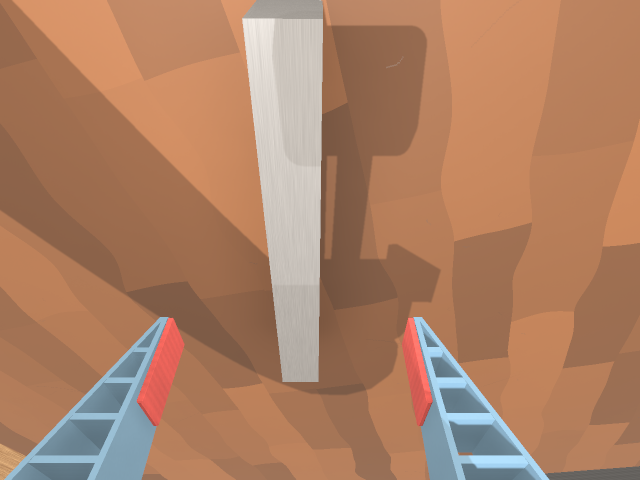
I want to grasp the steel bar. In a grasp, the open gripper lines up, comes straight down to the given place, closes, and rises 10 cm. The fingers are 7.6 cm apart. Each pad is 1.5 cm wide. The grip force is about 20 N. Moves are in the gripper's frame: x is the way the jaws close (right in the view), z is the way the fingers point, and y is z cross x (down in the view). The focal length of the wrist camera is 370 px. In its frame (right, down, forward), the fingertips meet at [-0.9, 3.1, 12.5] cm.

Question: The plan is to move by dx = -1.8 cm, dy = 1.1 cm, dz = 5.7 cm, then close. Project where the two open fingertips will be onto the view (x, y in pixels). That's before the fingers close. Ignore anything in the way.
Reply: [182, 244] and [342, 243]

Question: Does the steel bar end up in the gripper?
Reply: Yes.

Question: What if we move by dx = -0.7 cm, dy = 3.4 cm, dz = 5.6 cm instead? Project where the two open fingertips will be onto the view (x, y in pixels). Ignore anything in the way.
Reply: [214, 278] and [362, 278]

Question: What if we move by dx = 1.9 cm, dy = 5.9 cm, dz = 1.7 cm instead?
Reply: [260, 374] and [419, 374]

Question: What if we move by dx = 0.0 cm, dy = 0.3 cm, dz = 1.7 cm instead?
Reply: [194, 298] and [395, 297]

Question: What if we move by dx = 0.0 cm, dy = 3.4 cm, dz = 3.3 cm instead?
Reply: [218, 315] and [381, 315]
